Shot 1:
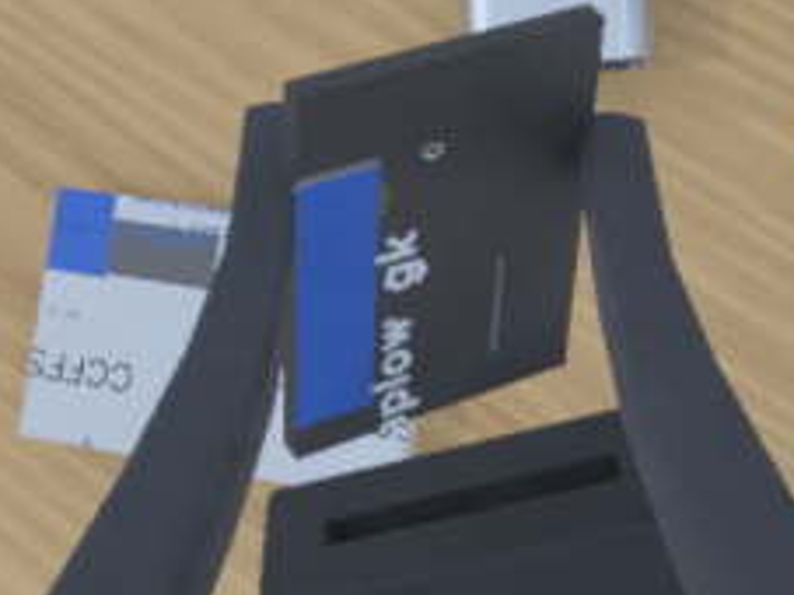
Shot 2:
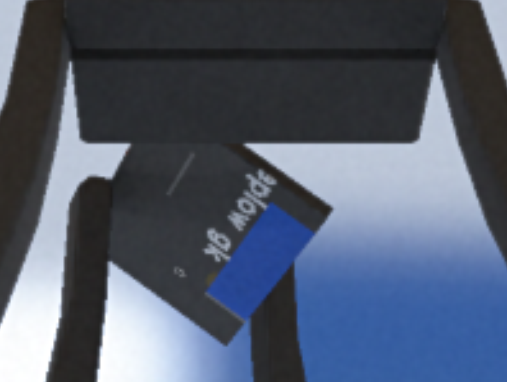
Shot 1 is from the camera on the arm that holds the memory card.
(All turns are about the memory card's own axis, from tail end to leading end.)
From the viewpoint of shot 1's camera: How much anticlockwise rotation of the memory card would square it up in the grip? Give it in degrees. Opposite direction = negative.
-29.8
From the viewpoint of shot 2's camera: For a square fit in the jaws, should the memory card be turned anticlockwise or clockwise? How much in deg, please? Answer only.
Anticlockwise, 29.8 degrees
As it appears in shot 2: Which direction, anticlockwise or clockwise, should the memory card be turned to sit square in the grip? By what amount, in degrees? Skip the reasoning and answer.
Anticlockwise, 29.8 degrees
